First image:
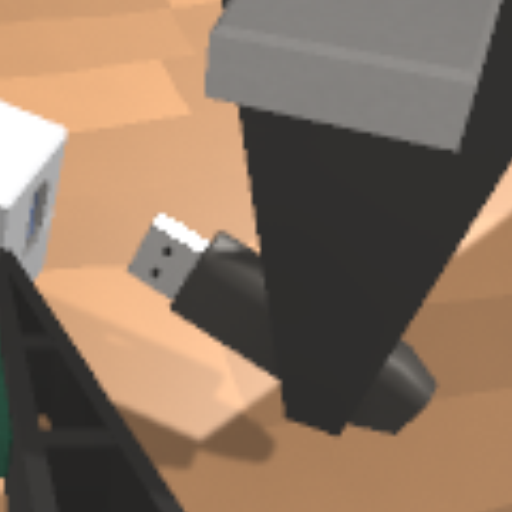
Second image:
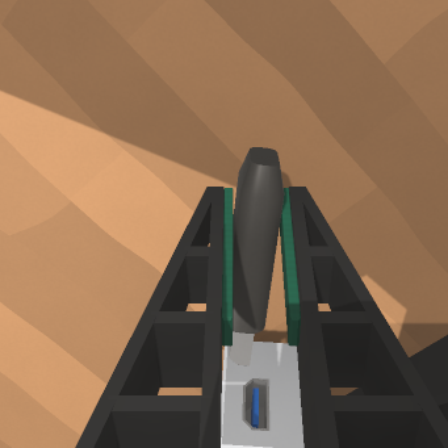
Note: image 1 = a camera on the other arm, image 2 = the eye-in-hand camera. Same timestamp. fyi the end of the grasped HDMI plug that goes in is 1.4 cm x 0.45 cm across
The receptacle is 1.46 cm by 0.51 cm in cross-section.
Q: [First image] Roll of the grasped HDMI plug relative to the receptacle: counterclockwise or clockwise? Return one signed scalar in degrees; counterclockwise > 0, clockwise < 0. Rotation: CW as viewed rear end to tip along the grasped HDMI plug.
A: 2
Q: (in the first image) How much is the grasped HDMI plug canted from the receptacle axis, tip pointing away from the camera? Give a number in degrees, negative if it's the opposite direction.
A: -5
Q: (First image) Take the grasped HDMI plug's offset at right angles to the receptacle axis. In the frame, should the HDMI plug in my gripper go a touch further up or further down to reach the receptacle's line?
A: down
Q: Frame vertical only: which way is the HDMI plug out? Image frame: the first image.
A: Toward the top
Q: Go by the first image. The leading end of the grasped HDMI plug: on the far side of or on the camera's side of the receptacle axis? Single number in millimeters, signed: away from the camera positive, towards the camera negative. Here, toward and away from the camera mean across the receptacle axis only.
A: 3.5
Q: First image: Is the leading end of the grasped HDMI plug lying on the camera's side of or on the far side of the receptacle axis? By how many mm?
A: Far side, 3.5 mm
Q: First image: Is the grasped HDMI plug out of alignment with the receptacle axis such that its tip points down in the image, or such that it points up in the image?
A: Up
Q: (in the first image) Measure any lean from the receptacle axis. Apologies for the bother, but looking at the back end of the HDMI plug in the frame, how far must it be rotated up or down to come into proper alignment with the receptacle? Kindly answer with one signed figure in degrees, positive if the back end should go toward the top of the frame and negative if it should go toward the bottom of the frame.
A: +8°
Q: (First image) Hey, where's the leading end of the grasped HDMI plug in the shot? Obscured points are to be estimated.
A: (144, 239)
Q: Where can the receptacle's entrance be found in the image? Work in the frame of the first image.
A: (36, 215)
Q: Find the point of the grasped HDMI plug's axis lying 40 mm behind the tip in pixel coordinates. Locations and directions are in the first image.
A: (373, 382)
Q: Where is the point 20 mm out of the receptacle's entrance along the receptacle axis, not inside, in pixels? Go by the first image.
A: (148, 266)
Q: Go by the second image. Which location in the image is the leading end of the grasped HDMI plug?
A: (238, 347)
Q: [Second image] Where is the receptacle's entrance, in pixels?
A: (255, 403)
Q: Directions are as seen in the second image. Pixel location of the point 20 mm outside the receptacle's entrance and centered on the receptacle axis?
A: (262, 339)
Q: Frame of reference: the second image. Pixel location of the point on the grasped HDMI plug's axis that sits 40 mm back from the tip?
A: (260, 185)
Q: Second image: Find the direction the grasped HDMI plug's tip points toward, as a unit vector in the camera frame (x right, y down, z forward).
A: [-0.11, 0.95, 0.30]
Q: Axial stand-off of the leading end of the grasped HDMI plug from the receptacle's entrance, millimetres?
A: 17.2 mm
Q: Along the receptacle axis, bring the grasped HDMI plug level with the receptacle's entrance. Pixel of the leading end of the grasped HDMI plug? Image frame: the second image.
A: (234, 402)
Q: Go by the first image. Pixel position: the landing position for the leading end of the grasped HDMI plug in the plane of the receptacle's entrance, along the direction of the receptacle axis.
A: (50, 197)
